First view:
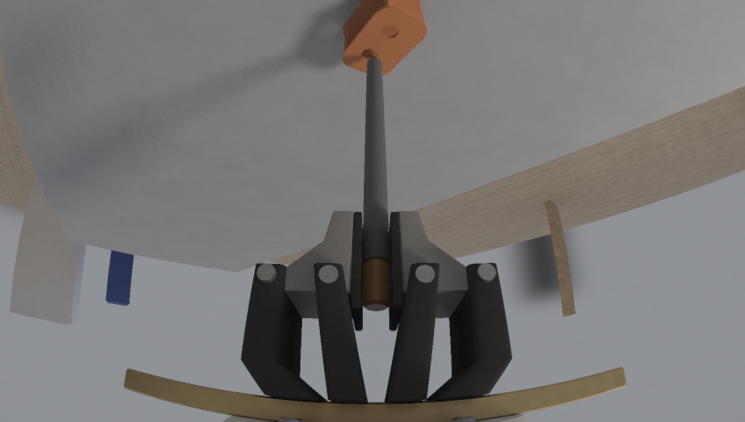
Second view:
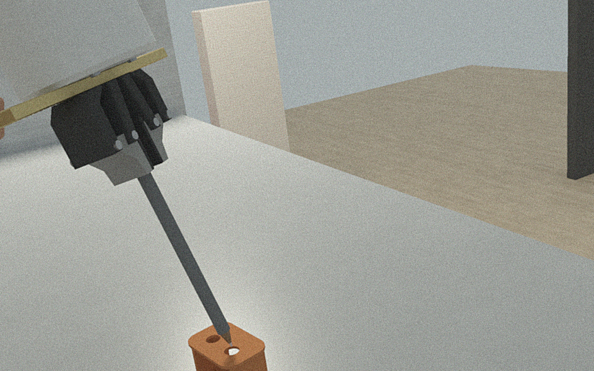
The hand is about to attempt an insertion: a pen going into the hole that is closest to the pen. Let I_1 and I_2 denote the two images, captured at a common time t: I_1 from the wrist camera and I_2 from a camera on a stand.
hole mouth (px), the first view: (369, 54)
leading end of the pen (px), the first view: (374, 54)
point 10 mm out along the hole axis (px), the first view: (370, 67)
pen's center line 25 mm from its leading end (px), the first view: (374, 78)
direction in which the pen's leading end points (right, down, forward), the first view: [0.00, -0.81, 0.59]
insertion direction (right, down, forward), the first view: [-0.04, -0.94, 0.34]
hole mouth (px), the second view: (231, 350)
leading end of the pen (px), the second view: (231, 346)
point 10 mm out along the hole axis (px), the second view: (228, 335)
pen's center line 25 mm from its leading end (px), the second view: (212, 309)
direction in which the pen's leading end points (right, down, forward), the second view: [0.39, 0.88, 0.25]
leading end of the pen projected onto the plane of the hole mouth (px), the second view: (232, 347)
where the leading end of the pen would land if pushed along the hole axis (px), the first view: (374, 53)
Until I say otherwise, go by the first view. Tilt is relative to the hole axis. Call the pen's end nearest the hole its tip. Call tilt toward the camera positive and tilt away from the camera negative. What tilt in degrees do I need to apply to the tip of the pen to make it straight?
+16°
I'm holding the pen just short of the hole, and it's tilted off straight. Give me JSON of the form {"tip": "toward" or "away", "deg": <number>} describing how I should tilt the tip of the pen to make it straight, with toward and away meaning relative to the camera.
{"tip": "toward", "deg": 16}
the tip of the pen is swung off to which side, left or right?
right
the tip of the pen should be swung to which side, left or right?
left
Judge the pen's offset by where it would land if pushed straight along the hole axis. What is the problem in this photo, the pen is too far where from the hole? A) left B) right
B
